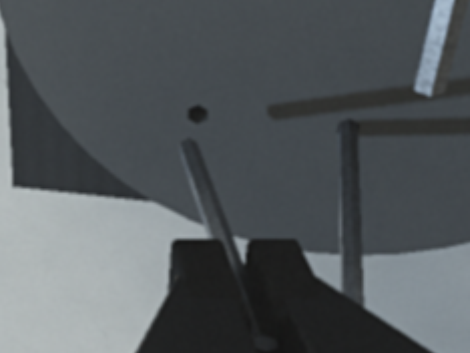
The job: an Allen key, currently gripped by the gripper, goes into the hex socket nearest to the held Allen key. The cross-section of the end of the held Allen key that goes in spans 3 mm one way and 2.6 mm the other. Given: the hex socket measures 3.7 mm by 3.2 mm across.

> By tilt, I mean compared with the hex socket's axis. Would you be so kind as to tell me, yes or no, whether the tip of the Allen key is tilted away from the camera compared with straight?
Yes

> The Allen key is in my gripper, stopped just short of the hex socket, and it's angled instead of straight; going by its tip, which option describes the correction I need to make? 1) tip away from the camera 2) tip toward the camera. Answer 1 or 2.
2

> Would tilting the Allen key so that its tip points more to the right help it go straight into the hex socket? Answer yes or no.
yes

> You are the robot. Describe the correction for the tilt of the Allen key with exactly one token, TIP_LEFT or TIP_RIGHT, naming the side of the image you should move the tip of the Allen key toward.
TIP_RIGHT

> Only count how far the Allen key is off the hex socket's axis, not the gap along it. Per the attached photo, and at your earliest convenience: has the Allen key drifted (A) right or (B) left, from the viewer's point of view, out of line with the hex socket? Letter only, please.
B

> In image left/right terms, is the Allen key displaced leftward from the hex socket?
Yes

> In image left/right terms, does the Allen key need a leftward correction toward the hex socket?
No
